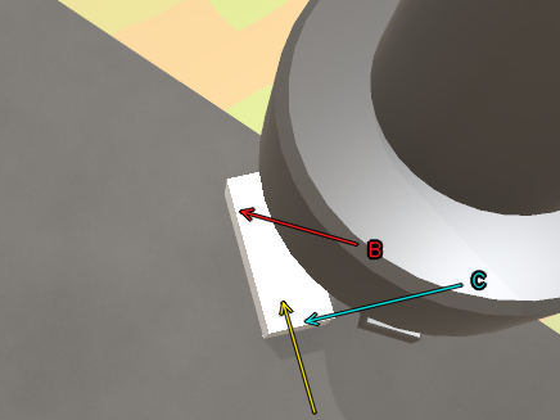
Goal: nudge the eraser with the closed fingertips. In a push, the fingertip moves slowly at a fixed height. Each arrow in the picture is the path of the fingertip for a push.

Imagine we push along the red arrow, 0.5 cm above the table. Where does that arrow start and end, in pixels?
From (356, 244) to (241, 211)

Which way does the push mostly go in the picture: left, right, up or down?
left

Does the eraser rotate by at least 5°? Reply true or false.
true
